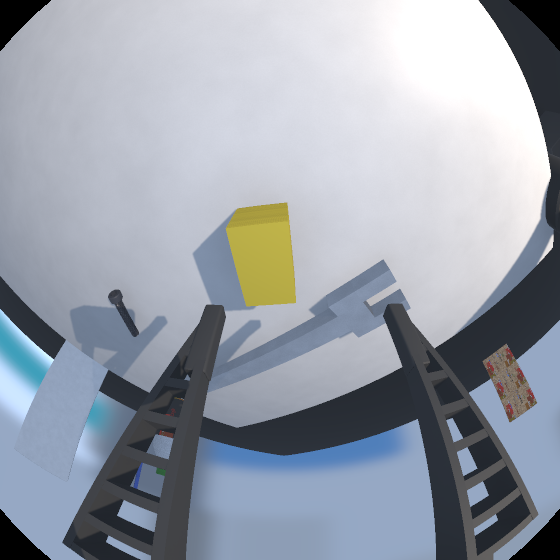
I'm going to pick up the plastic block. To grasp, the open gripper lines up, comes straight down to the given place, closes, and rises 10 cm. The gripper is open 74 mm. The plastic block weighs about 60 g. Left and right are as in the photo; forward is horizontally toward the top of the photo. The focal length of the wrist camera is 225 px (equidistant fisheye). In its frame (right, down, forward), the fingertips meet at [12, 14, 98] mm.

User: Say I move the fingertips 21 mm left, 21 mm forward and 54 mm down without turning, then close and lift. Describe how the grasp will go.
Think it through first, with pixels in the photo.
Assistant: Open fingertips: [207, 222] and [329, 220]
Their height above the table: 20 mm
Way in: clear.
The fingers overlap it by 14 mm from their tips.
Width at the pads: 33 mm
Once gripped, the pads press on it head-on.
Weight: about 60 g
Center of mass: [266, 254], 26 mm horizontally from the middle of where it's gripped
The pads can hold that.
Answer: It's held firmly, and lifts cleanly.

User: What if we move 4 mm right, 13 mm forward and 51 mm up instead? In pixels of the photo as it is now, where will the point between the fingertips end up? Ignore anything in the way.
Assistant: [341, 414]

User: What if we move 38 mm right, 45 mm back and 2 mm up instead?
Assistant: [362, 365]
